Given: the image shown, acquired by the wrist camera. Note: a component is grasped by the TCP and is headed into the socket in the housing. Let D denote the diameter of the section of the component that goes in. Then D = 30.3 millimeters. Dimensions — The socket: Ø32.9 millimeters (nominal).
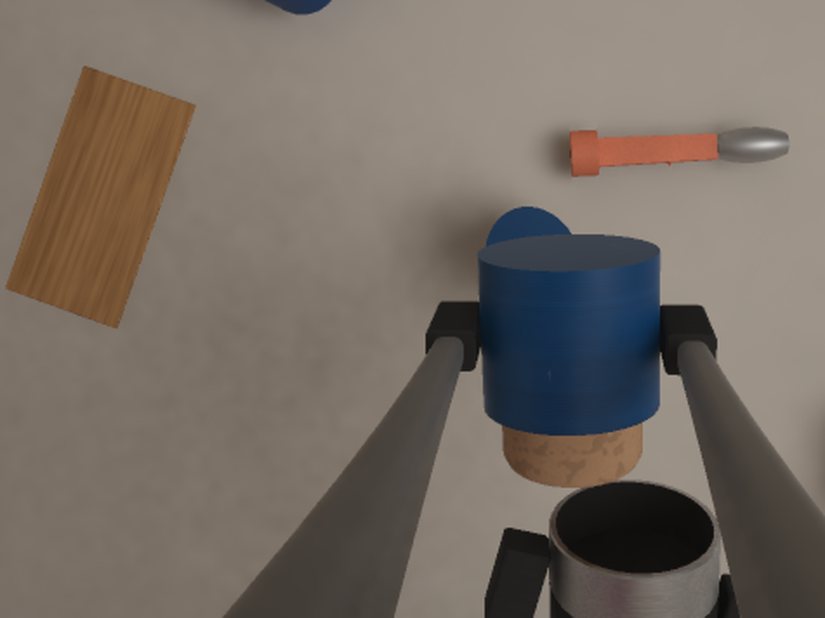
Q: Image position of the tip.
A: (572, 454)
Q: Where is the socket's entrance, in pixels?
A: (634, 523)
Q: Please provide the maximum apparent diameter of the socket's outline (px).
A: 159
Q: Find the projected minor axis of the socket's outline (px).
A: 91
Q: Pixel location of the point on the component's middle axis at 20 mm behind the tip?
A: (570, 367)
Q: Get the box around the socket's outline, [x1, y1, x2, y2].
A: [555, 482, 713, 573]
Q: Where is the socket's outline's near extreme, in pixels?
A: (636, 573)
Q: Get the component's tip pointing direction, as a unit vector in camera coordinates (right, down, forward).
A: [0.03, 0.98, 0.21]
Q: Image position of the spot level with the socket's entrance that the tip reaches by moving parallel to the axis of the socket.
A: (572, 497)
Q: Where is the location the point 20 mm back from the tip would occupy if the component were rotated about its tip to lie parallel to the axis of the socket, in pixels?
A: (572, 368)
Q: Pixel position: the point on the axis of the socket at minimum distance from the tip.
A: (634, 478)
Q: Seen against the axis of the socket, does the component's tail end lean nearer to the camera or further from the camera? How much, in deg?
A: 1° further
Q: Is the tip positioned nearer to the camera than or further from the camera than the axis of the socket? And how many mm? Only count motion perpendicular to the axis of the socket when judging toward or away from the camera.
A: 9.4 mm further
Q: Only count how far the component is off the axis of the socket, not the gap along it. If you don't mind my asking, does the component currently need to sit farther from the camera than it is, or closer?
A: closer
